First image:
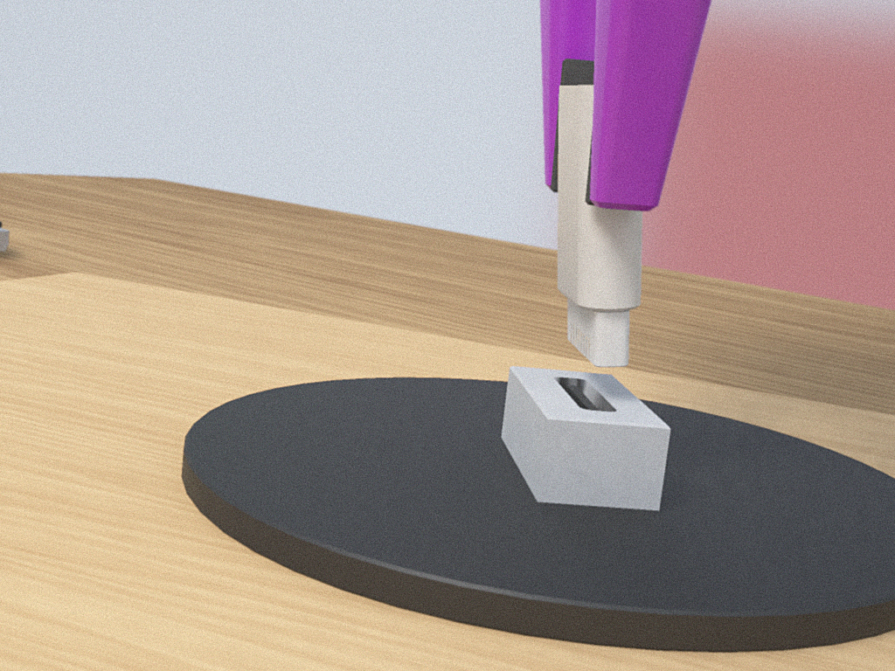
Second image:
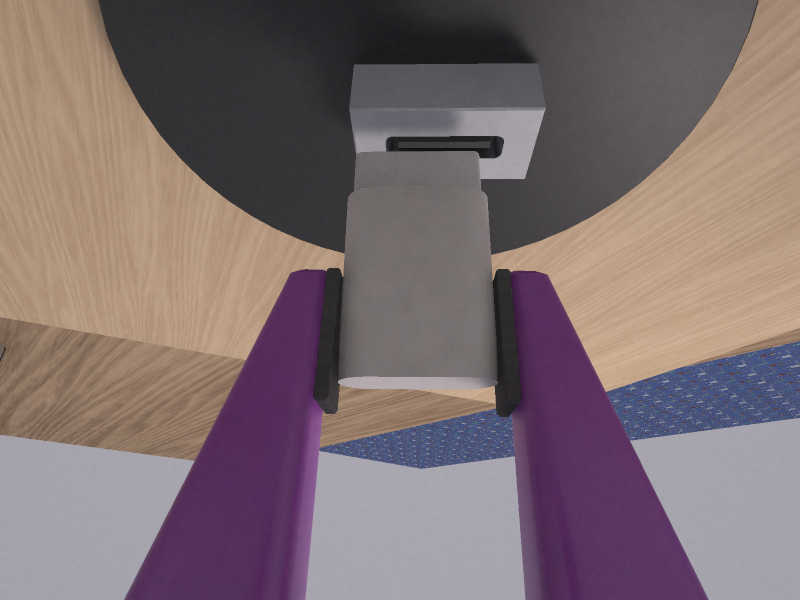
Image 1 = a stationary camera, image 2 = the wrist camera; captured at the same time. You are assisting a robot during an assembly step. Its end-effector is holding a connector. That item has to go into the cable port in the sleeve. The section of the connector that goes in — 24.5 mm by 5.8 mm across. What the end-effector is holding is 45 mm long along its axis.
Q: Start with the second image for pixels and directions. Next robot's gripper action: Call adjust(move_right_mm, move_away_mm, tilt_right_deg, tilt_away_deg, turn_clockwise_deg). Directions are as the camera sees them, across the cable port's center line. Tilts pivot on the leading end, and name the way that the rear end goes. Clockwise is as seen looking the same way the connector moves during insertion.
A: adjust(5.6, 2.9, 0, -7, 0)
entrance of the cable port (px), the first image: (583, 393)
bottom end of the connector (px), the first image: (596, 352)
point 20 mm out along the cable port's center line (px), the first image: (598, 276)
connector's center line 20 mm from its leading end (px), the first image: (597, 237)
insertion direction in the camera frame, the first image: [-0.11, 0.98, 0.17]
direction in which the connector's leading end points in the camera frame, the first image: [0.01, 0.98, 0.19]
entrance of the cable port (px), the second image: (444, 147)
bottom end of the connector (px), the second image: (417, 160)
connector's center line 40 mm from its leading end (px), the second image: (417, 352)
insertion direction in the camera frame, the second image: [0.02, -0.89, 0.46]
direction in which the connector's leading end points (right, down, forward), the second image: [0.01, -0.93, 0.35]
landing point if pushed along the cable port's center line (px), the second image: (417, 137)
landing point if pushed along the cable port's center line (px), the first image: (591, 387)
